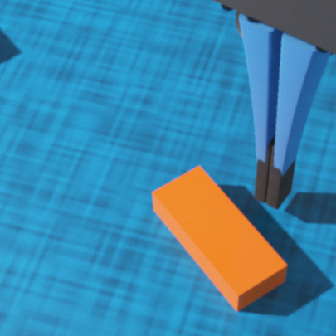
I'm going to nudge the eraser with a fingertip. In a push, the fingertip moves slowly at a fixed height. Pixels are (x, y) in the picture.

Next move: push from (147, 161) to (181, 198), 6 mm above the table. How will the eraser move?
It slides along with almost no turn.
